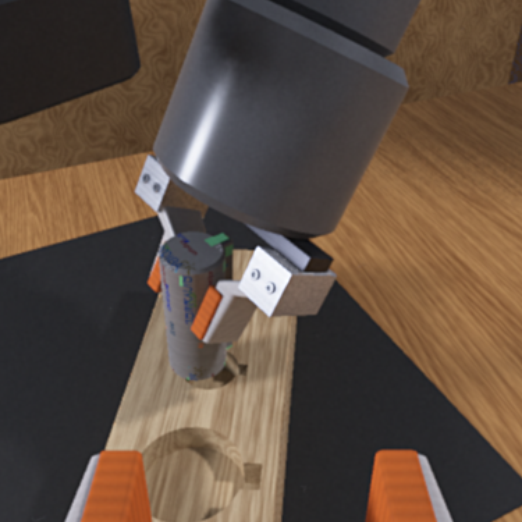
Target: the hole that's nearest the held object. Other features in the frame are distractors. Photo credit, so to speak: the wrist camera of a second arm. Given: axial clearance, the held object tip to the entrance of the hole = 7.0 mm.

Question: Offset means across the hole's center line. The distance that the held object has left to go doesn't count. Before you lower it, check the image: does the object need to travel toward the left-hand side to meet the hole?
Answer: No
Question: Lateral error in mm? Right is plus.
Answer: -4.9 mm
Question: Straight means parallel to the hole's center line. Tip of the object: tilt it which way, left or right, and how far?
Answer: 4° to the right
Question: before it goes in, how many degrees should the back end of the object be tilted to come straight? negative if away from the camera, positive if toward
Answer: -4°
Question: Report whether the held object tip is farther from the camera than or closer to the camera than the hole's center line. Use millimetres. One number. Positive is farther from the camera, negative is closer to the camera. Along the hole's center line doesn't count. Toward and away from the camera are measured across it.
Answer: -0.6
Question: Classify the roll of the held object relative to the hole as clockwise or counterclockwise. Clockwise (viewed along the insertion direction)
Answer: Counterclockwise
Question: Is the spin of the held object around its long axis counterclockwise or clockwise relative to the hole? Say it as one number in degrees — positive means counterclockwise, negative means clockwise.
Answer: 43
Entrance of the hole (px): (210, 368)
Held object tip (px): (197, 360)
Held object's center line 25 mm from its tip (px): (195, 319)
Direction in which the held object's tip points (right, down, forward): [-0.04, 0.73, 0.68]
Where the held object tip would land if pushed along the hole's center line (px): (199, 371)
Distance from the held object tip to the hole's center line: 5.0 mm
